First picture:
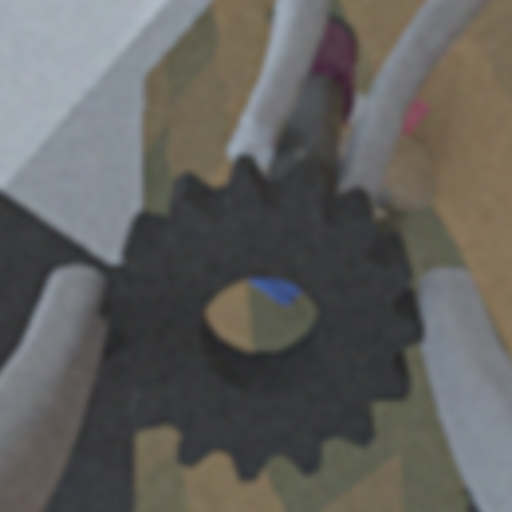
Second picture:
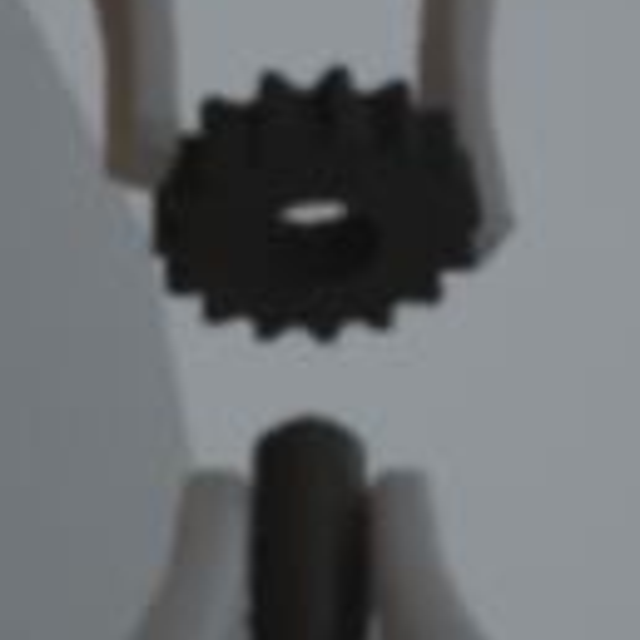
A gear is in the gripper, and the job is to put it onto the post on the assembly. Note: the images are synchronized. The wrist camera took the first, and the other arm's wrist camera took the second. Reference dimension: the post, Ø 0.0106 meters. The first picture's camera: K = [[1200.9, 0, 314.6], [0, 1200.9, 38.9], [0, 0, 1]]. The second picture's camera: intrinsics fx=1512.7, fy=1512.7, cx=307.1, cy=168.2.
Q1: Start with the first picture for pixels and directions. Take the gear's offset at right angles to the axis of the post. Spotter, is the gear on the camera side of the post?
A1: No
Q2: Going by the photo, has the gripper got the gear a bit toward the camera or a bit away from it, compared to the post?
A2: A bit away from the camera, 4 mm.
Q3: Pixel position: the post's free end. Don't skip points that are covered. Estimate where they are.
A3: [299, 192]
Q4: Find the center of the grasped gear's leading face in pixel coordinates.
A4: [262, 298]
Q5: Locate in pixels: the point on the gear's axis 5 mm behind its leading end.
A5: [261, 317]
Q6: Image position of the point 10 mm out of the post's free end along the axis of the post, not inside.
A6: [295, 218]
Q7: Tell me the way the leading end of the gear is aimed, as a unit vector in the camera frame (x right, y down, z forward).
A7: [-0.04, -0.22, 0.97]
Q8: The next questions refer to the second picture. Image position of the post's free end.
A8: [309, 436]
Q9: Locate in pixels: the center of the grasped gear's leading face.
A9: [318, 246]
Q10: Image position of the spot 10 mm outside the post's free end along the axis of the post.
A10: [309, 350]
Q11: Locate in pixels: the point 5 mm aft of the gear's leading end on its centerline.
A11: [314, 211]
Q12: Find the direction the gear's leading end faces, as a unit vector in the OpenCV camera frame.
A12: [0.08, 0.73, -0.68]
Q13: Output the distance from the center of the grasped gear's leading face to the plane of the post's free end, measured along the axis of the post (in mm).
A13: 27 mm
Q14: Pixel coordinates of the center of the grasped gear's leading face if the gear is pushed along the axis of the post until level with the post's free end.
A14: [320, 462]
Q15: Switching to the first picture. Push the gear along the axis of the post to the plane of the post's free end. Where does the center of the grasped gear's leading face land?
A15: [279, 215]
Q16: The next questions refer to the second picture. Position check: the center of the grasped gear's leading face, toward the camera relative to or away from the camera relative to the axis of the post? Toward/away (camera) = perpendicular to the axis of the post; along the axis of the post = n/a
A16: Away
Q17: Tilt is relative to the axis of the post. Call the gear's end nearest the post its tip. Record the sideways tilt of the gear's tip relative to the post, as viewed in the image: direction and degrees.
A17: Right, 4°
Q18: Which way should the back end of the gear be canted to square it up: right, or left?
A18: It should be canted right.
